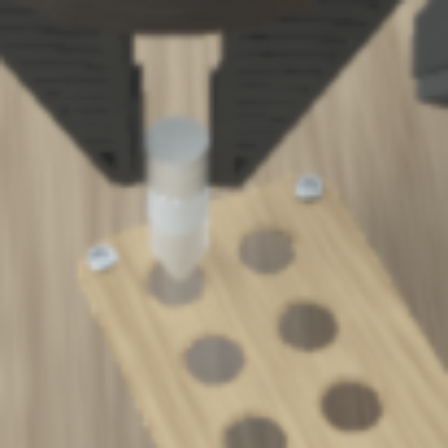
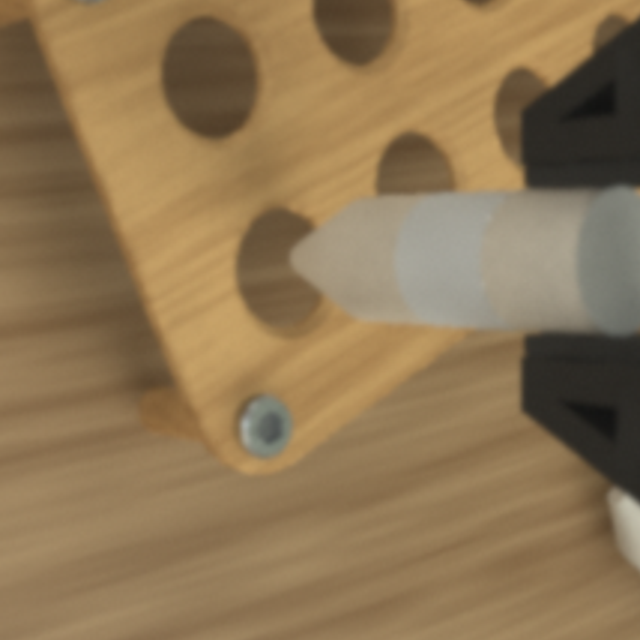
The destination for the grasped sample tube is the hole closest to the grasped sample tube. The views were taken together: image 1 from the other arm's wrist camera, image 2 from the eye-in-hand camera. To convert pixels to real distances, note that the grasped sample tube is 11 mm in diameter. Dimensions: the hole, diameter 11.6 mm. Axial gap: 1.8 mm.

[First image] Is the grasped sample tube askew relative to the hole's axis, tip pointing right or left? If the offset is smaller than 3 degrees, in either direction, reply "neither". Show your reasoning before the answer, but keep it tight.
Tip at (180, 274)
30 mm back along its center line: (177, 170)
If it were straight, that would be at (178, 171)
The difference has a component of 0.7 px left
At about 5.67 px/mm, that's 0.7 / 5.67 = 0.1 mm
Its back end leans asin(0.1 / 30) = 0° that way
So: neither
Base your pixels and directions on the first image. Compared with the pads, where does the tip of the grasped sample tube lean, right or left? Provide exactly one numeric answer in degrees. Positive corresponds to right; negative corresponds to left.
+1
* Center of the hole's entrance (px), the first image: (175, 280)
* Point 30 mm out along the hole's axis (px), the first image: (172, 177)
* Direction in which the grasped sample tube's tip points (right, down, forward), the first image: [0.03, 0.49, 0.87]
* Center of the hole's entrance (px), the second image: (290, 268)
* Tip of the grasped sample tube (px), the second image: (301, 258)
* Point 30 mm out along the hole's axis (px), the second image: (528, 270)
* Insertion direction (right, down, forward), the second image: [-0.63, -0.01, 0.78]
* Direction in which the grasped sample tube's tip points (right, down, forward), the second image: [-0.62, -0.01, 0.78]
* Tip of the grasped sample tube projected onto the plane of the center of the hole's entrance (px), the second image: (290, 258)
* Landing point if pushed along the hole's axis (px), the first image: (180, 280)
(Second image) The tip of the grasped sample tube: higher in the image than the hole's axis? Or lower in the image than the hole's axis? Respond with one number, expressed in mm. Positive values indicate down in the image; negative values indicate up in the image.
-0.9
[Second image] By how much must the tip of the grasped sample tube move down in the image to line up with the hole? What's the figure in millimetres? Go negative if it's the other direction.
+0.9
